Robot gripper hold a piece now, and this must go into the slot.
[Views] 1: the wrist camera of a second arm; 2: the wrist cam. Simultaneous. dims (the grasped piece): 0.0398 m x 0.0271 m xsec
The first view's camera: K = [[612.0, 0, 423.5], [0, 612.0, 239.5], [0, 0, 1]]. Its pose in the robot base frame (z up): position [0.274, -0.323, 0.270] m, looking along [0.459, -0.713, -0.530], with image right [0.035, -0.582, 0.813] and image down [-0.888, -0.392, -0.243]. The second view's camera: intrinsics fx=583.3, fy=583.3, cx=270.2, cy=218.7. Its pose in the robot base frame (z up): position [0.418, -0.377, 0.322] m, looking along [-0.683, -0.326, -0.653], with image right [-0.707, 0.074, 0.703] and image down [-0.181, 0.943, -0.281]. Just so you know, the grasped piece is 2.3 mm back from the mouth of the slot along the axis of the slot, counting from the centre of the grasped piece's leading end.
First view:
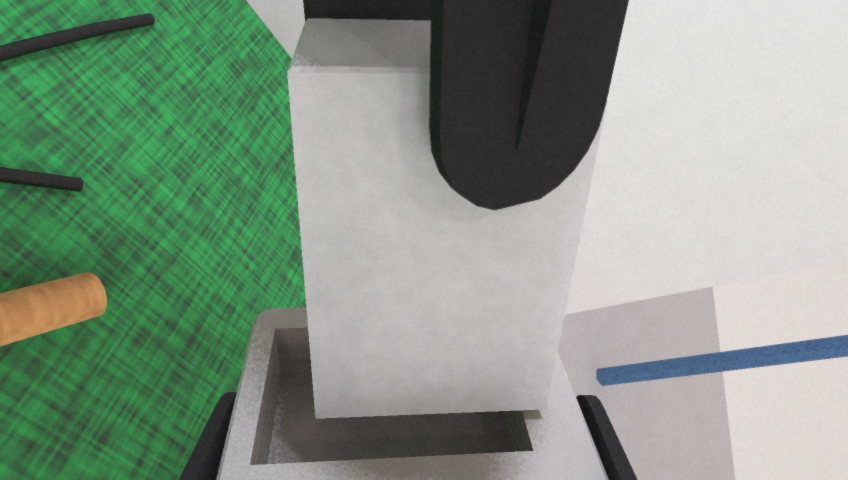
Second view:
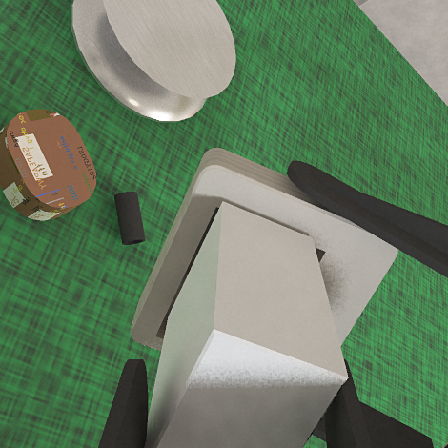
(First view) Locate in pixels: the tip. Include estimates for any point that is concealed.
[425, 361]

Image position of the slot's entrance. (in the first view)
[390, 383]

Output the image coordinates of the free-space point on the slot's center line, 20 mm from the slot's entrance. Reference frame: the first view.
[390, 298]

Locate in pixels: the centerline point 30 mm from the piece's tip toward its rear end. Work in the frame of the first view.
[432, 226]

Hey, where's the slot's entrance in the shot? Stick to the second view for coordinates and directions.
[238, 295]

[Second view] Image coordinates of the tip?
[238, 277]

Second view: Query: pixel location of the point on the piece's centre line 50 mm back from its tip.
[237, 398]

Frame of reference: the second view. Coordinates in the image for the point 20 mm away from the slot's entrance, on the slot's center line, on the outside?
[237, 335]

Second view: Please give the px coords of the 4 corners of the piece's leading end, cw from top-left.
[223, 203], [309, 238], [251, 343], [171, 314]

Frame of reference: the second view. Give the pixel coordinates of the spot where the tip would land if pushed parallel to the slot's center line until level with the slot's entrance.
[238, 273]

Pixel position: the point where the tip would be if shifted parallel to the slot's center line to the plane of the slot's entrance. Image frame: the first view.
[425, 370]

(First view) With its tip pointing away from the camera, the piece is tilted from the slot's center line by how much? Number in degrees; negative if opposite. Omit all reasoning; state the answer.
0.0

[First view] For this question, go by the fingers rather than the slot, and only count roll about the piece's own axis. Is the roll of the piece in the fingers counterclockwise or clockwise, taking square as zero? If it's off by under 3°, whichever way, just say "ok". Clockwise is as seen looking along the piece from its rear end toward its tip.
Clockwise

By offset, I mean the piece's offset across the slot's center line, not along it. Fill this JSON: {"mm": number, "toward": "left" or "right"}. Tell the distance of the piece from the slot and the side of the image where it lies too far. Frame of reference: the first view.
{"mm": 6.6, "toward": "right"}

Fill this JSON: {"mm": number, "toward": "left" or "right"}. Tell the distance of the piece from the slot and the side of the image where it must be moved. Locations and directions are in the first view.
{"mm": 6.6, "toward": "left"}

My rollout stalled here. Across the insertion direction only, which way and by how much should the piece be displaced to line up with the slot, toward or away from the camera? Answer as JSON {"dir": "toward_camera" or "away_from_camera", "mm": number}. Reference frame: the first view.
{"dir": "toward_camera", "mm": 3.5}

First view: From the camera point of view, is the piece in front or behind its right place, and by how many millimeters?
Behind, 3.5 mm

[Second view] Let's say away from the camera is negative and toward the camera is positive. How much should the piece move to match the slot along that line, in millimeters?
-7.4 mm
